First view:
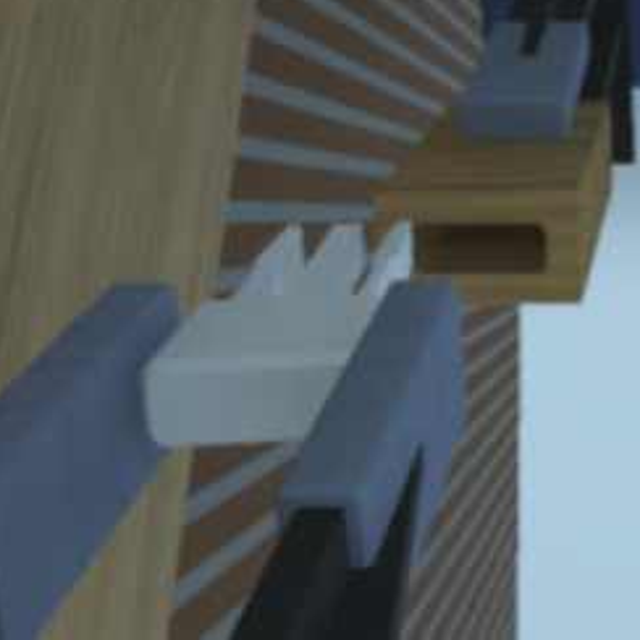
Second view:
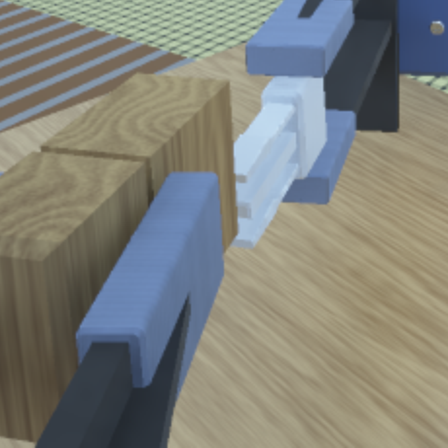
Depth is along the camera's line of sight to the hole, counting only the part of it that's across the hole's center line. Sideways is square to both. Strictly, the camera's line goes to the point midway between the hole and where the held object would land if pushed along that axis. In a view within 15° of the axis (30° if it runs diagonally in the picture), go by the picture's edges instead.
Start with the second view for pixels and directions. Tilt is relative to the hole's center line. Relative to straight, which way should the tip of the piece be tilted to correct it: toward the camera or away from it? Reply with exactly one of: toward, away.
toward
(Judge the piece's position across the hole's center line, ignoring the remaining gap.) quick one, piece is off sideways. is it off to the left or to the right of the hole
to the right
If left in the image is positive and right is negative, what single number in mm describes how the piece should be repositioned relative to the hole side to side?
+12.7 mm
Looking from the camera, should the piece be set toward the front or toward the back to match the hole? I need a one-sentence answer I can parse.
It should be set toward the front.
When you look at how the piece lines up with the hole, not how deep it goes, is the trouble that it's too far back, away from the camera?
Yes
